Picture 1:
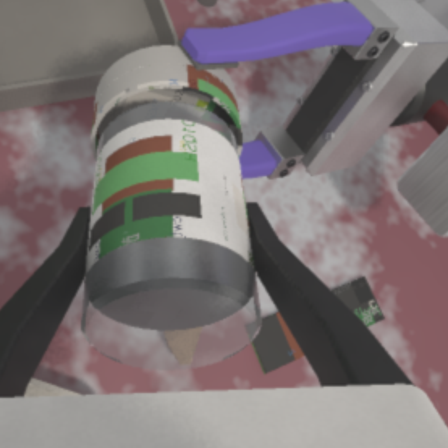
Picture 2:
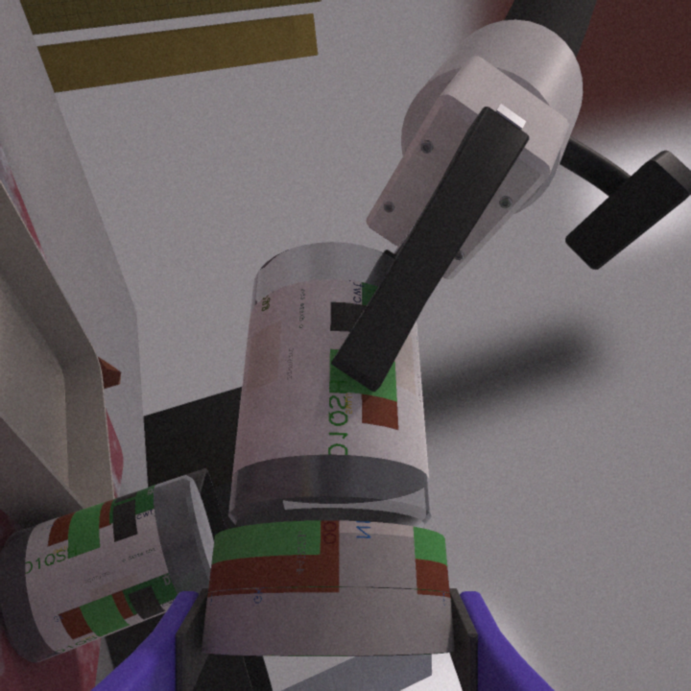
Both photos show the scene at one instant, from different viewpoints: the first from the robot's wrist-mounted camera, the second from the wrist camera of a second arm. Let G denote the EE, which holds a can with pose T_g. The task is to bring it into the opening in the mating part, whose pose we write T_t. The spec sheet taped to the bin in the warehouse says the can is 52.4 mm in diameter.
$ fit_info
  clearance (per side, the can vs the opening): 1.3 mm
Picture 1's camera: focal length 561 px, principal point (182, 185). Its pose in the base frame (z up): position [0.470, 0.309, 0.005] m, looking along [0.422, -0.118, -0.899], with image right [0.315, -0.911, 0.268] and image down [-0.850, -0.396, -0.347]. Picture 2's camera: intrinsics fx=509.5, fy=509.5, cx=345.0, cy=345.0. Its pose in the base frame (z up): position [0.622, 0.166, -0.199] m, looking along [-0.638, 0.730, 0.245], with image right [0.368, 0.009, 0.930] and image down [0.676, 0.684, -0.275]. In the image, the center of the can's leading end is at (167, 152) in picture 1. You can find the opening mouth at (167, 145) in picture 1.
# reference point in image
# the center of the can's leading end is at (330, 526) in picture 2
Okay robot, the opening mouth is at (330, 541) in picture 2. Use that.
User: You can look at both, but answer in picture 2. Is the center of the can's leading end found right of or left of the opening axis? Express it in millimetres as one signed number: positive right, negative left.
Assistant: 0
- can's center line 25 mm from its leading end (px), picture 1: (168, 202)
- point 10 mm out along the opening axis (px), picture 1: (167, 164)
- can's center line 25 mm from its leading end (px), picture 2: (331, 434)
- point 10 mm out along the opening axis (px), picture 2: (330, 501)
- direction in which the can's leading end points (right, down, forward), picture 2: [0.00, 0.87, -0.48]
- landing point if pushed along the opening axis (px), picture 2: (330, 541)
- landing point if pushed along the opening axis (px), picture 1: (167, 145)
